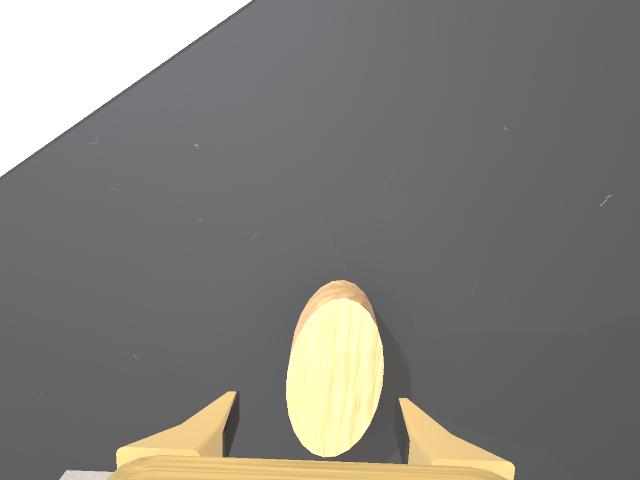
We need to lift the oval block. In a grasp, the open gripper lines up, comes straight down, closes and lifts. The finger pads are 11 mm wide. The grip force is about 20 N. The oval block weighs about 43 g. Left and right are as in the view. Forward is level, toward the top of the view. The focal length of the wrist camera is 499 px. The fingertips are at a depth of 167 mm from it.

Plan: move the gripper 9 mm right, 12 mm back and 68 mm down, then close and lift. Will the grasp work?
Yes
